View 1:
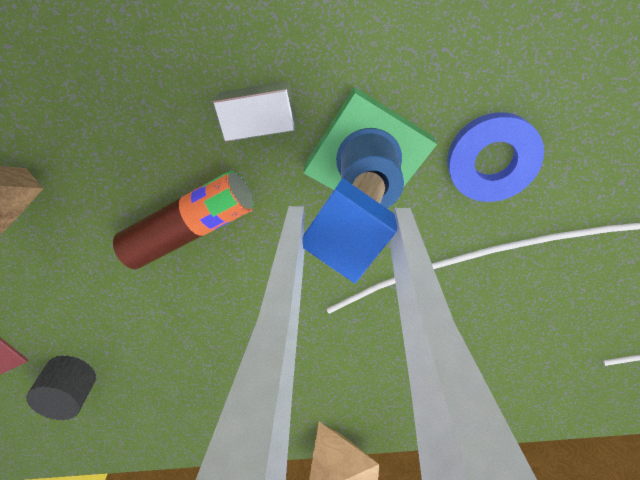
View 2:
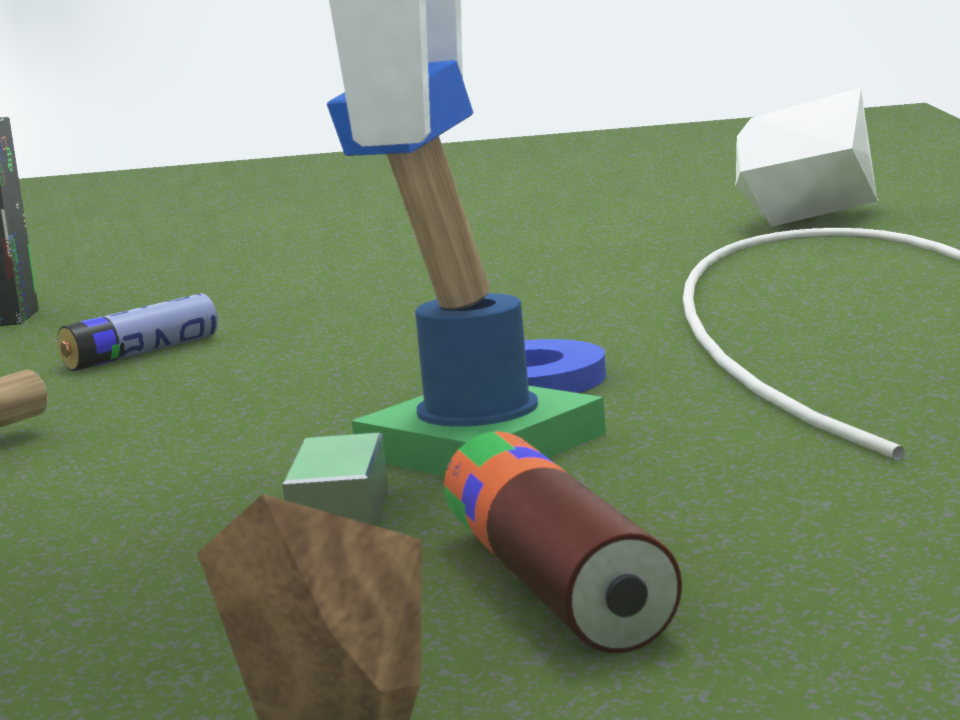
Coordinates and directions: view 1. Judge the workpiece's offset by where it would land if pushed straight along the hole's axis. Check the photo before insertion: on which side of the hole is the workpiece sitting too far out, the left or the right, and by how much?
The left, 1.4 mm

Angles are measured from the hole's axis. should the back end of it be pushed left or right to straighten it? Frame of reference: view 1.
right

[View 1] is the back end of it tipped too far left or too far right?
left

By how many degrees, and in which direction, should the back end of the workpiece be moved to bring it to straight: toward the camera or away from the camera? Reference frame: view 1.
12°, away from the camera

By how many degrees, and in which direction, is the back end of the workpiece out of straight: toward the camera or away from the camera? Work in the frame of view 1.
12°, toward the camera

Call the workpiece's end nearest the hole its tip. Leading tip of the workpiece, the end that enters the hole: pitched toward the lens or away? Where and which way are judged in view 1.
Away
